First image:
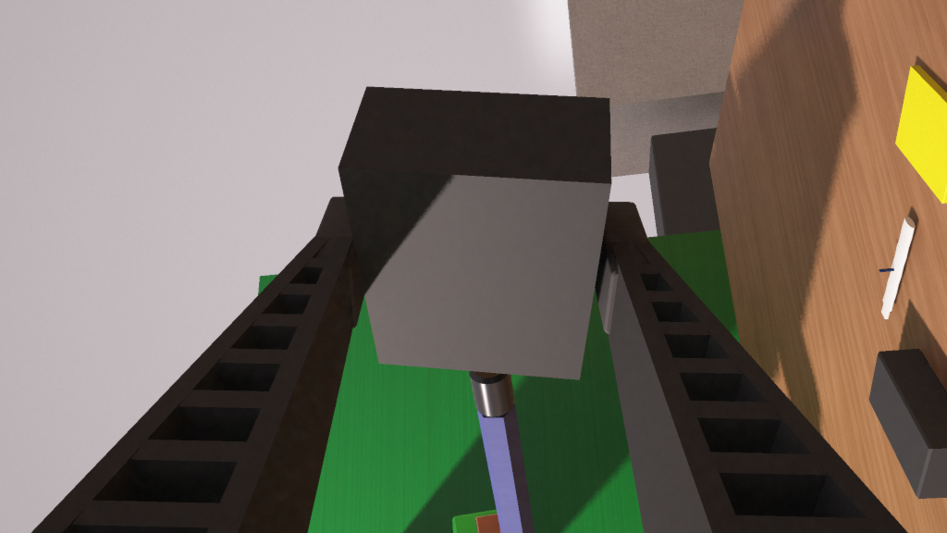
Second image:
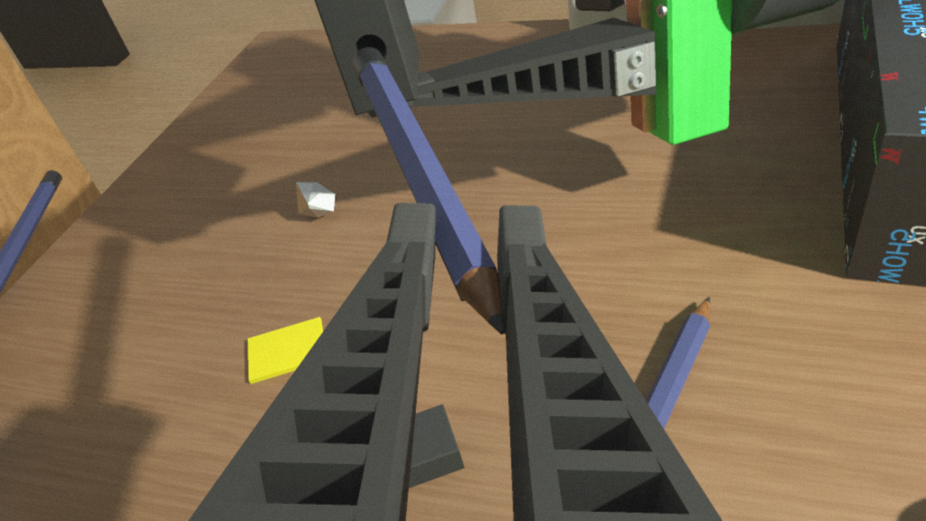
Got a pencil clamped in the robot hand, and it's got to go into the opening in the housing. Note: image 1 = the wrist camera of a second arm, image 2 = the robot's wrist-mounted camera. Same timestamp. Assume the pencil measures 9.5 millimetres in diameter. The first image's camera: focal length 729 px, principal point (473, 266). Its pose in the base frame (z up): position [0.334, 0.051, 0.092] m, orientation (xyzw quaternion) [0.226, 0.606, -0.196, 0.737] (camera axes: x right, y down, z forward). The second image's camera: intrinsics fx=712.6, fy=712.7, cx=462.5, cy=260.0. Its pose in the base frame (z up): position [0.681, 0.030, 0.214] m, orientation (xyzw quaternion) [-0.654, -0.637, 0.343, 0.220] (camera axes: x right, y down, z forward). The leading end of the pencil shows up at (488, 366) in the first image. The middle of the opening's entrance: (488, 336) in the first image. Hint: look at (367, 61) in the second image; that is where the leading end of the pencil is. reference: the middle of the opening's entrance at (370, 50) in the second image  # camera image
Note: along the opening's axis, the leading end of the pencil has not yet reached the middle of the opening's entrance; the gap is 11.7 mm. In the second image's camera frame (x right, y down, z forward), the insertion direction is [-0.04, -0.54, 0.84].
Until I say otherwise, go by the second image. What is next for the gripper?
Tilt the pencil's back end 15° left, pivoting on its leading end. Then push it straight in.

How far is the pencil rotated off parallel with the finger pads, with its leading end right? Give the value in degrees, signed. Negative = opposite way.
-18
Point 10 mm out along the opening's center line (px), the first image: (488, 362)
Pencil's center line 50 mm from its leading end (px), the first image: (512, 503)
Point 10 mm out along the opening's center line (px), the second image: (368, 59)
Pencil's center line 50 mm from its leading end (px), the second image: (404, 135)
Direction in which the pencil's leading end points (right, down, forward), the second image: [-0.29, -0.59, 0.76]
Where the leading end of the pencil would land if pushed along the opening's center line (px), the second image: (370, 50)
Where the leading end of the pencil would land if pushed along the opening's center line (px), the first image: (488, 336)

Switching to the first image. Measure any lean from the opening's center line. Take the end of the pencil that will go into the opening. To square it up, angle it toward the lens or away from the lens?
Toward the lens

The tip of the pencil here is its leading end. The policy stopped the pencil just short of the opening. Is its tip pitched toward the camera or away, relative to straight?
Its tip is pitched away from the camera.
